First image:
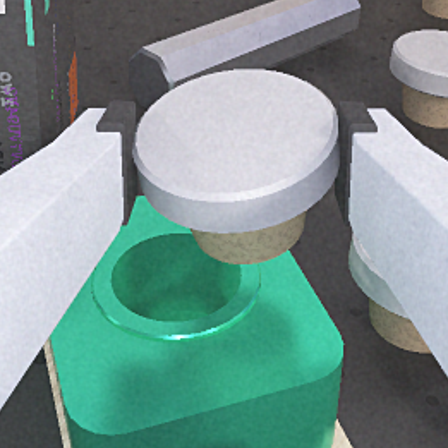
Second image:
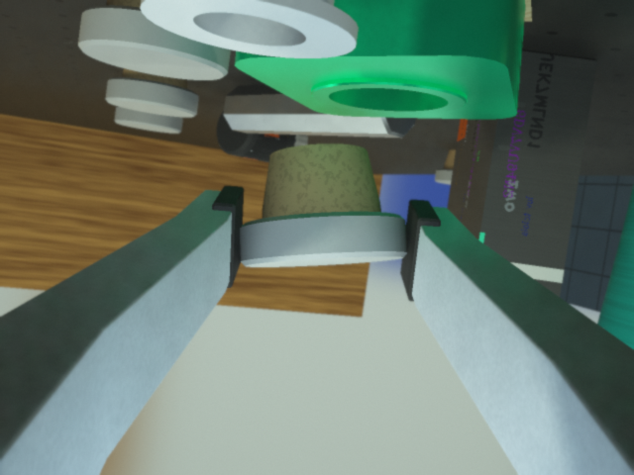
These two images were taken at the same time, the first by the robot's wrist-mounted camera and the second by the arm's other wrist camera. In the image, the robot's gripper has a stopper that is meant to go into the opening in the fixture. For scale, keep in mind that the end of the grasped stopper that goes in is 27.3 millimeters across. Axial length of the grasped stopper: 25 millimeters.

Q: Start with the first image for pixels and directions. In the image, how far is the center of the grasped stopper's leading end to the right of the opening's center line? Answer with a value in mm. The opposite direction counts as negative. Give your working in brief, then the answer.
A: Leading end at [248, 222], opening at [176, 274]
Gap along the axis ≈ 13.6 mm
Pushed straight in, it lands at [247, 272]
Its miss has a component of 71.4 px to the right
Scale that way ≈ 4.72 px/mm
Offset = 71.4 / 4.72 = 15.1 mm
Final answer: 15.1
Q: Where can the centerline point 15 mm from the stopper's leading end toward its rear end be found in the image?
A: [239, 167]
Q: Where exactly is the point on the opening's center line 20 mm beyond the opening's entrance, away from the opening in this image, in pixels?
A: [172, 199]
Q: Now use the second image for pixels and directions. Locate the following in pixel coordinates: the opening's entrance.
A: [387, 100]
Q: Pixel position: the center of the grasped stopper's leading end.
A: [318, 154]
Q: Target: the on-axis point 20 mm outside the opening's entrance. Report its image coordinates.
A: [381, 186]
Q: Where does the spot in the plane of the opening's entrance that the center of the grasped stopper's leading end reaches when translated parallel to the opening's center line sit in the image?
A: [322, 96]
